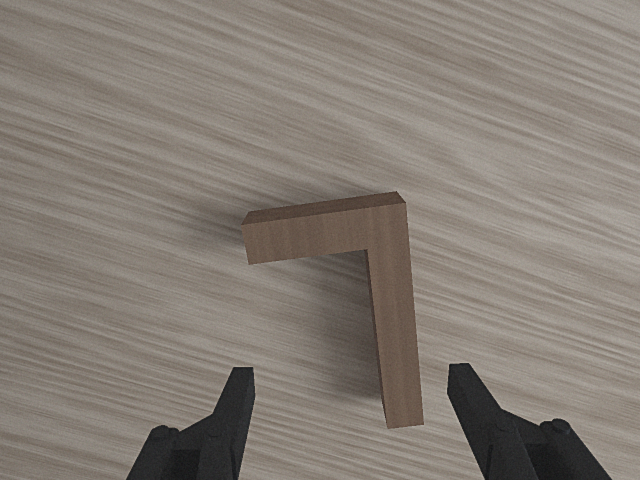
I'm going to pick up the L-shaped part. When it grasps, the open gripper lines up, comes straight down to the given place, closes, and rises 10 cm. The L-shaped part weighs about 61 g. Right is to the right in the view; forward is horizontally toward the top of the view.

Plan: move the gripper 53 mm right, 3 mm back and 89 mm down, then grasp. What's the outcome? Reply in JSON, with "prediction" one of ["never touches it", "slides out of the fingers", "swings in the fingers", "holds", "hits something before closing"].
{"prediction": "hits something before closing"}
